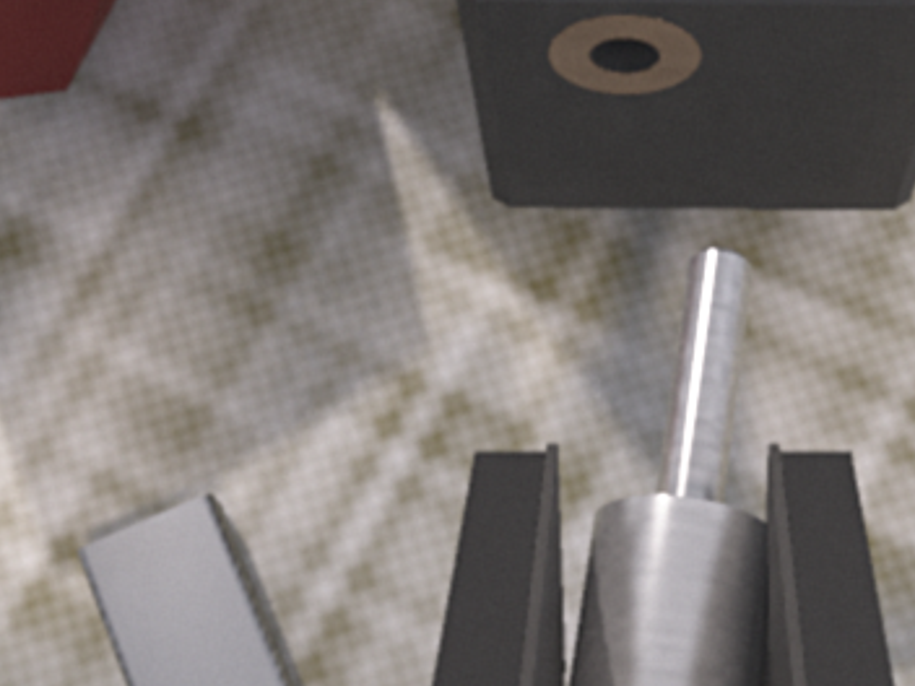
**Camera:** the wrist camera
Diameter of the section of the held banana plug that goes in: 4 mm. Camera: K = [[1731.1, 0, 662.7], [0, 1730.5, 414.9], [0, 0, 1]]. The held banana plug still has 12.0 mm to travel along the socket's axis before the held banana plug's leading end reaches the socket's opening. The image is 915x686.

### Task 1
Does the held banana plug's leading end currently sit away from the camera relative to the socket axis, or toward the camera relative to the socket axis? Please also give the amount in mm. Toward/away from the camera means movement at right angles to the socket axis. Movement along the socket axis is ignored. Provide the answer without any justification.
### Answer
4.0 mm away
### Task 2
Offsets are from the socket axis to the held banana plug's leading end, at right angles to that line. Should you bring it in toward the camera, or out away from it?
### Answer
In toward the camera
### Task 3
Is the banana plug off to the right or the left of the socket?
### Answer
It's off to the right.
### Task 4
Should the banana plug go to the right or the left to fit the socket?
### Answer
It should go to the left.
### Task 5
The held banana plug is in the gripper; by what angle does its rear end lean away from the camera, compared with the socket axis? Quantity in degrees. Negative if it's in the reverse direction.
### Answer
-5
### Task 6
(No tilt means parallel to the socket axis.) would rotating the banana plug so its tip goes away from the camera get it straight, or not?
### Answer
no
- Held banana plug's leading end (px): (720, 258)
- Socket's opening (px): (624, 55)
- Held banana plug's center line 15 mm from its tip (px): (691, 482)
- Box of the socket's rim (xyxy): [589, 36, 660, 73]
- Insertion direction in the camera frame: [0.00, -0.95, 0.32]
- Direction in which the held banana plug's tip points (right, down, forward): [0.13, -0.91, 0.40]
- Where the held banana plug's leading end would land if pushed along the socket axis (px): (718, 87)
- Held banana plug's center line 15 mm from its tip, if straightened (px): (723, 491)
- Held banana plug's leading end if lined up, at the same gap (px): (623, 231)
